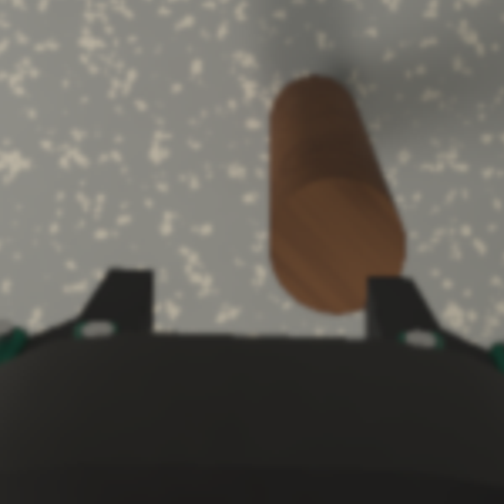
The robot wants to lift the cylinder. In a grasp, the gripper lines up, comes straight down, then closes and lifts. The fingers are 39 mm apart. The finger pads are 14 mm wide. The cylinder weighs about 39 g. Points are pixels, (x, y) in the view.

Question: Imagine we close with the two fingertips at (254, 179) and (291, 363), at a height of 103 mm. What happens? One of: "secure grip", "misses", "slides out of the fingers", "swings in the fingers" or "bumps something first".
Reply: misses
